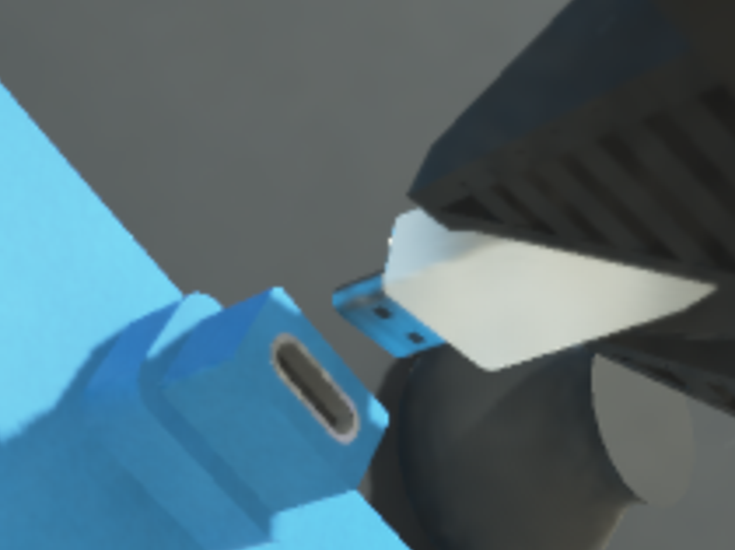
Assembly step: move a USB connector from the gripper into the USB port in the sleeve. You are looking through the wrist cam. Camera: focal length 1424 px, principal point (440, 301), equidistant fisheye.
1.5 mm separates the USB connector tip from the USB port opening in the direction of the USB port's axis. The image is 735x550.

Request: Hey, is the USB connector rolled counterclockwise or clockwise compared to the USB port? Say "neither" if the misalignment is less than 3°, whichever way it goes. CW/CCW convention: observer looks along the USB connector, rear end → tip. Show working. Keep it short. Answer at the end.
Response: Across its tip, its midline runs from (365, 337) to (371, 309)
Matched to the USB port, that would run from (362, 334) to (374, 312)
So it's rolled about 17° counterclockwise
Final answer: counterclockwise

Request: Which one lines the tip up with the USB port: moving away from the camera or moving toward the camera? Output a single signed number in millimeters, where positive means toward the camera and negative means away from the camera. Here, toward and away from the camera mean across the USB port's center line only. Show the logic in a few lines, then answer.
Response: Tip at (368, 323), USB port at (315, 388)
Gap along the axis ≈ 1.5 mm
Pushed straight in, it lands at (353, 329)
Its miss has a component of 56.9 px away from the camera
Scale that way ≈ 8.83 px/mm
Offset = 56.9 / 8.83 = 6.4 mm
Final answer: 6.4

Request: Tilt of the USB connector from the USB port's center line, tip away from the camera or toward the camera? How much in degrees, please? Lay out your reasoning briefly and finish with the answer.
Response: If it were straight, the USB connector would be seen about 52° from end-on
It's seen about 51° from end-on
Its rear end leans 52 - 51 = 1° toward the camera, so its tip points away from the camera
Final answer: away, 1°

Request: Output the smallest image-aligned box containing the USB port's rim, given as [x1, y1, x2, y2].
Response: [276, 341, 353, 435]

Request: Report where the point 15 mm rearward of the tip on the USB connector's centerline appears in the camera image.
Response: (530, 264)

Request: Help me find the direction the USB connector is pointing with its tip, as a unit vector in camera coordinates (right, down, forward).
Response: [-0.76, 0.28, 0.59]

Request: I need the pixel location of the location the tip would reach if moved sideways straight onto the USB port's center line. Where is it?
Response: (330, 383)

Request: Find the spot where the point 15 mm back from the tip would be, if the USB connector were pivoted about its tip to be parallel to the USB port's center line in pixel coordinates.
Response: (531, 260)
